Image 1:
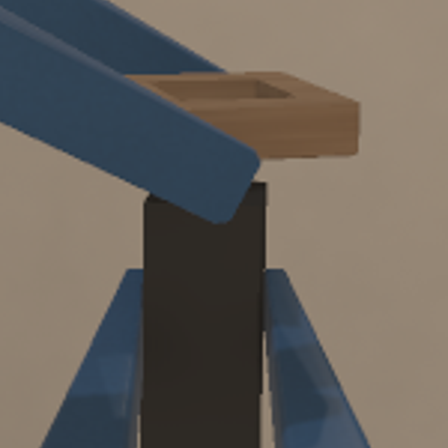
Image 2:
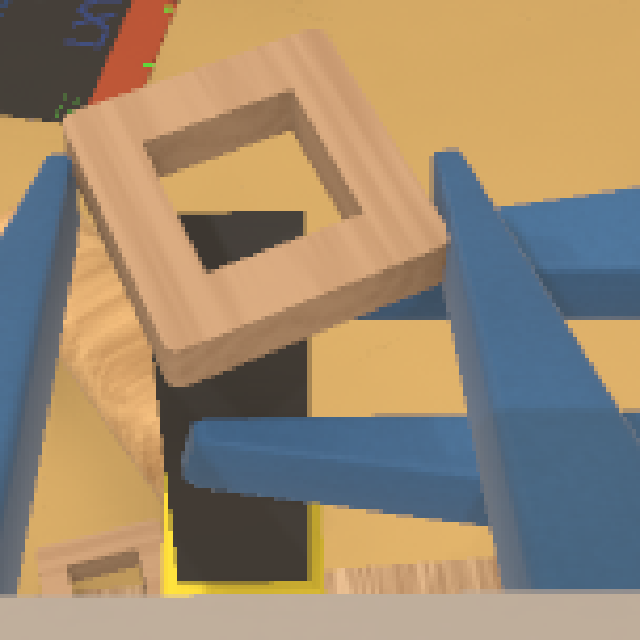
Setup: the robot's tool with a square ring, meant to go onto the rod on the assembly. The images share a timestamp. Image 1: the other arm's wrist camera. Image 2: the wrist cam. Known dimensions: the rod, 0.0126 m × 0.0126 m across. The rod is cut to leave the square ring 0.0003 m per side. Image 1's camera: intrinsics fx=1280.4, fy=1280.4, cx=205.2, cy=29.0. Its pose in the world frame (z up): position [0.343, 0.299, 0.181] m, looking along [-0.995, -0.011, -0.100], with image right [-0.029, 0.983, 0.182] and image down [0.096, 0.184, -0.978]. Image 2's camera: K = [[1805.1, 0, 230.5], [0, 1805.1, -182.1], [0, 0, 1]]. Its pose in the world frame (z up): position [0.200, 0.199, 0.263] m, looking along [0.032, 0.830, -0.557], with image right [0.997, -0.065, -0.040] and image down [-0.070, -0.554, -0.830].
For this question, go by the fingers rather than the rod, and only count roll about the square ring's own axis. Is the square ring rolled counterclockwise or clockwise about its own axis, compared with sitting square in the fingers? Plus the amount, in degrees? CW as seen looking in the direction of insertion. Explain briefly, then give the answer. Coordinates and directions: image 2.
Across its leading end, its midline runs from x=114, y=269 to x=382, y=168
Square in the fingers, that would run from x=105, y=219 to x=397, y=216
So it's rolled about 24° counterclockwise
Answer: Counterclockwise, 24°

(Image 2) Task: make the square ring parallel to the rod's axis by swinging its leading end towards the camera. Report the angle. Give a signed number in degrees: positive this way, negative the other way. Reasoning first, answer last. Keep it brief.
If it were straight, the square ring would be seen about 34° from end-on
It's seen about 35° from end-on
Its back end leans 35 - 34 = 1° farther from the camera, so its leading end points closer to the camera
Answer: -1

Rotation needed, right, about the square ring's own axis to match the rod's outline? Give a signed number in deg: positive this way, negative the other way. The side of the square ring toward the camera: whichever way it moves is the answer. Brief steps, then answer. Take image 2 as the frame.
Across its leading end, its midline runs from x=114, y=269 to x=382, y=168
Matched to the rod, that would run from x=105, y=219 to x=397, y=216
So it's rolled about 24° right
Answer: -24

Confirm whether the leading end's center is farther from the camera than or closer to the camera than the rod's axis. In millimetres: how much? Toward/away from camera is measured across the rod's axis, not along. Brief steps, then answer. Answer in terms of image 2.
Image 2: leading end at x=251, y=217, rod at x=229, y=276
Image 1: leading end at x=219, y=138, rod at x=207, y=191
Let g be the gap along the axis, d the offset away from image 2's camera, and s the offset to the right in image 2
s ≈ 2.0 mm
In image 2 it looks 4.4 mm out along the axis: 0.54 g + 0.84 d - 0.01 s = 4.4
In image 1 it looks 5.8 mm out along the axis: 0.98 g - 0.01 d - 0.22 s = 5.8
Solving: g = 6.4 mm, d = 1.2 mm
Answer: Farther, 1.2 mm

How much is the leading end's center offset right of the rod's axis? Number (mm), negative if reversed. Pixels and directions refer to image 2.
2.0

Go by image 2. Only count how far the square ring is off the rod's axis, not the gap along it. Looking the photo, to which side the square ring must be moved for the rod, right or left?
Left

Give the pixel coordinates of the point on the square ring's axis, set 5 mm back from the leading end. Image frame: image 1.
x=220, y=93

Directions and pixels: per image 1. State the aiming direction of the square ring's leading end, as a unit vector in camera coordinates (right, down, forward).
[-0.02, 0.99, 0.11]

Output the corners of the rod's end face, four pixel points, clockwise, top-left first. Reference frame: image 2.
x=155, y=212, x=304, y=210, x=309, y=343, x=150, y=346

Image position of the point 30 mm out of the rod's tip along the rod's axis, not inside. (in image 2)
x=217, y=40

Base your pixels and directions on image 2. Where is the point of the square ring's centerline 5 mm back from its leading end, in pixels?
x=250, y=180

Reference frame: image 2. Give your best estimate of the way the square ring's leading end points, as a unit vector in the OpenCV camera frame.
[0.02, 0.73, 0.68]

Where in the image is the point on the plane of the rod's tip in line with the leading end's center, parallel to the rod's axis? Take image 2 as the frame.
x=253, y=262

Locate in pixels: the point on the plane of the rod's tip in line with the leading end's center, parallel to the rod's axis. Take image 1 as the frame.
x=217, y=195

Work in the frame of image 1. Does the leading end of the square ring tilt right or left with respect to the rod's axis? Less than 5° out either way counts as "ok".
ok
